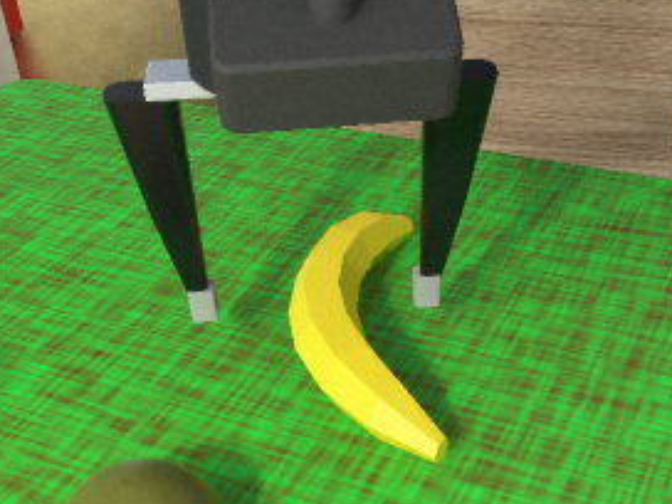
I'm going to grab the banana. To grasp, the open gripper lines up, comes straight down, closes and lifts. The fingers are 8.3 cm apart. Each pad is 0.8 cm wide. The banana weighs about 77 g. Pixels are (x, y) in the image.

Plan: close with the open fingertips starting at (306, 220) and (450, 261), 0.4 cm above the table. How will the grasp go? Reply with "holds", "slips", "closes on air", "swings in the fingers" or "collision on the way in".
holds
